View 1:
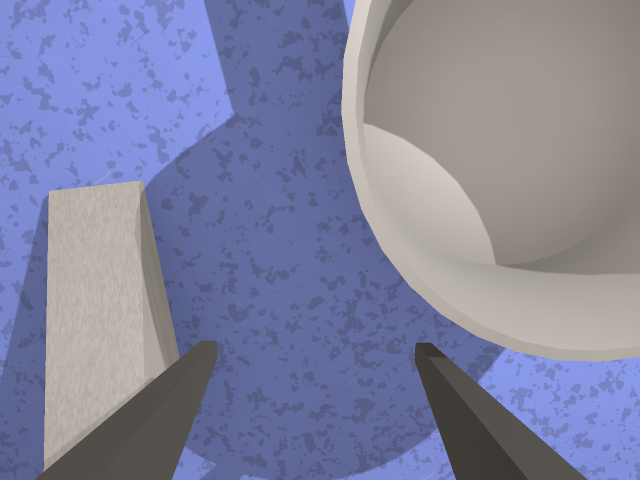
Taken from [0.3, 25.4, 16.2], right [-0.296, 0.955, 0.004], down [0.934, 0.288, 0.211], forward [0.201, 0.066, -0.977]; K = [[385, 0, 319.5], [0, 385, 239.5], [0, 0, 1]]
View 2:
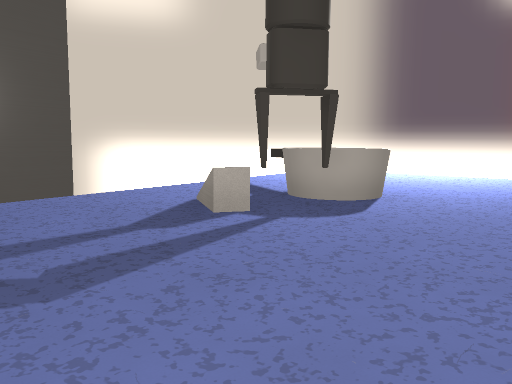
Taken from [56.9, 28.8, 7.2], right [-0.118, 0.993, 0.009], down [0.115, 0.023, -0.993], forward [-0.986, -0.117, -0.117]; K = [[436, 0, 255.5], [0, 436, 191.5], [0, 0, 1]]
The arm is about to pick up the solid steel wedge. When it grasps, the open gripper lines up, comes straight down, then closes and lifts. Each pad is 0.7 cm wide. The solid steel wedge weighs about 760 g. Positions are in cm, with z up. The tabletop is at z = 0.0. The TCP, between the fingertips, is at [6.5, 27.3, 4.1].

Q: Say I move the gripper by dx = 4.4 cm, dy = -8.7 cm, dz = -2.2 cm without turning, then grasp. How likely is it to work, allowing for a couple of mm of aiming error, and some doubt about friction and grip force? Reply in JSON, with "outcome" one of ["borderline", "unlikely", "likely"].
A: {"outcome": "borderline"}

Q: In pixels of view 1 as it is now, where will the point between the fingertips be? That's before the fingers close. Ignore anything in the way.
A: [82, 360]

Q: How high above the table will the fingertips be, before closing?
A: 1.9 cm

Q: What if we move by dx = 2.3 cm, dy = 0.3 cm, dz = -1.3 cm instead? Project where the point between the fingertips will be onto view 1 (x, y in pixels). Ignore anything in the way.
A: [306, 387]

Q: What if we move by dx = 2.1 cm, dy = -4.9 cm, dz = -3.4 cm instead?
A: [194, 322]
